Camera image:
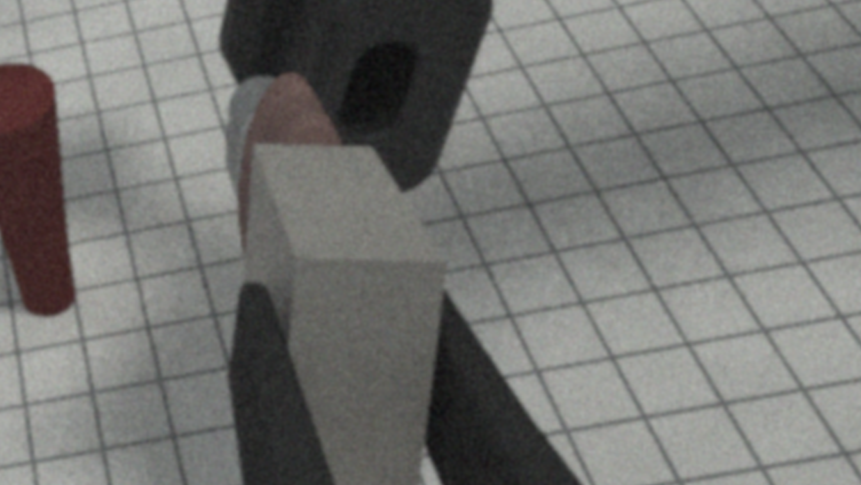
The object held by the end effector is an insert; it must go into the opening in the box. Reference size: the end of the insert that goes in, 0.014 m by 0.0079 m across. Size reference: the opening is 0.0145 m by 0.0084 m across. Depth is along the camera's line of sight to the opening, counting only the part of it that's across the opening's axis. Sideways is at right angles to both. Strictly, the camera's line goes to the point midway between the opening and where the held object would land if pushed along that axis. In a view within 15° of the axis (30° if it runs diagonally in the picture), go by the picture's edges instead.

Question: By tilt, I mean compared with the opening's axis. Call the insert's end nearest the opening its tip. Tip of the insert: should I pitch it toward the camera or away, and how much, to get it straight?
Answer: Toward, 23°
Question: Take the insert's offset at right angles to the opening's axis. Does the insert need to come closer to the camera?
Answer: No.
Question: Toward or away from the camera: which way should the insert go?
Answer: Away from the camera
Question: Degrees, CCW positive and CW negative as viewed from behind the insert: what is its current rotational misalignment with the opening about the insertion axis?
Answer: 4°
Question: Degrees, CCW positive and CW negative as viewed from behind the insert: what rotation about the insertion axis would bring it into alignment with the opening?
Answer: -4°
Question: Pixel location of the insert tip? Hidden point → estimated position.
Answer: (259, 130)
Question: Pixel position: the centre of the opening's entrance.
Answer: (379, 92)
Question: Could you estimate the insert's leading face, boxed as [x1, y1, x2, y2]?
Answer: [226, 78, 291, 181]
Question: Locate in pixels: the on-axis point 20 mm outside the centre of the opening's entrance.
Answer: (441, 184)
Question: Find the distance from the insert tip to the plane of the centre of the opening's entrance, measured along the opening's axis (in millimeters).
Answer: 8.9 mm
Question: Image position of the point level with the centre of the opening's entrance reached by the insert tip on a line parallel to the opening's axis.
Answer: (238, 90)
